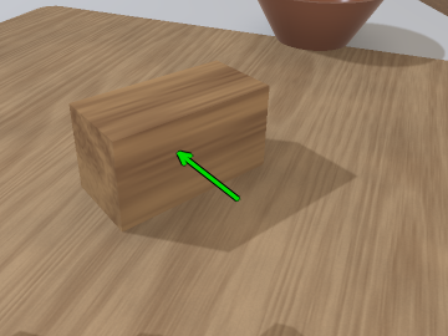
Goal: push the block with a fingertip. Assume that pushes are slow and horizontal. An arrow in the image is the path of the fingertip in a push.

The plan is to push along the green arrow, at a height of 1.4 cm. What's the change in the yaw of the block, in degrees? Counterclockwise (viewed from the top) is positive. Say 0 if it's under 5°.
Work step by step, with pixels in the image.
The push goes from [237, 198] to [179, 153].
In the image, it goes mostly left.
The center of mass is at [174, 136]. Projected to the push's height, it's at [175, 150].
The push's line passes through the center of mass.
Pushing left, through the center of mass, slides it with almost no turn.
Answer: 0
